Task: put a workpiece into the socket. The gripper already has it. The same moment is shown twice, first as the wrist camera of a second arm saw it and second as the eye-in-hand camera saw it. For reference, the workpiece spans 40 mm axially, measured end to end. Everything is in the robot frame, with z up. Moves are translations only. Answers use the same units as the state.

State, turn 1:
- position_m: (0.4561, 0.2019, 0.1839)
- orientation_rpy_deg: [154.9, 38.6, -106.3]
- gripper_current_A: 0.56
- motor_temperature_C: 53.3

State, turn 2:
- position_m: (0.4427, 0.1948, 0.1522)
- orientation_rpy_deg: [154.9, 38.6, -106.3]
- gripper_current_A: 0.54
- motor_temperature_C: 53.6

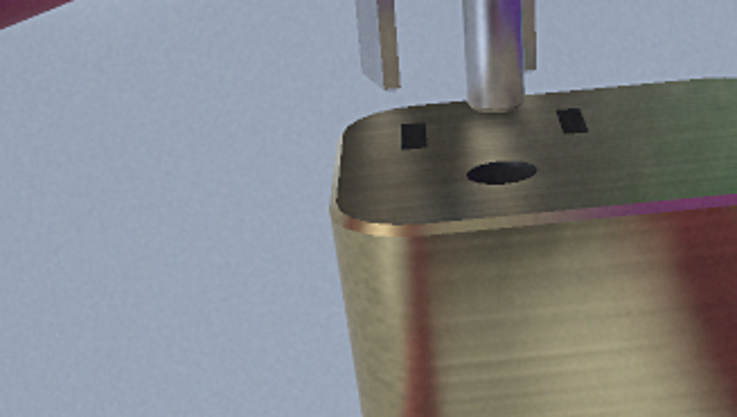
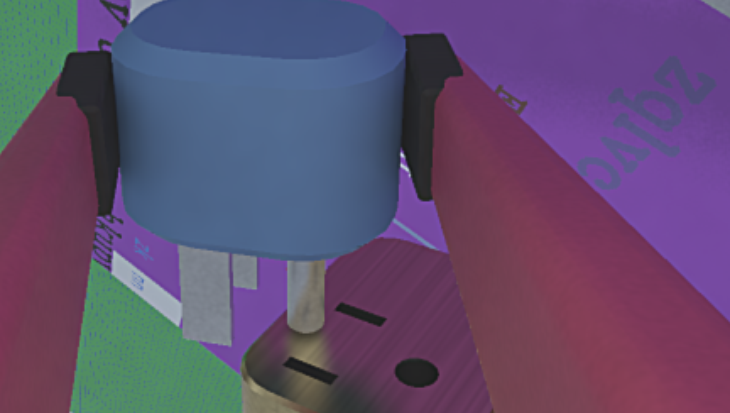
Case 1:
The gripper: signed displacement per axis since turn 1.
(-0.0134, -0.0071, -0.0317)
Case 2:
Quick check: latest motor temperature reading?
53.6 C
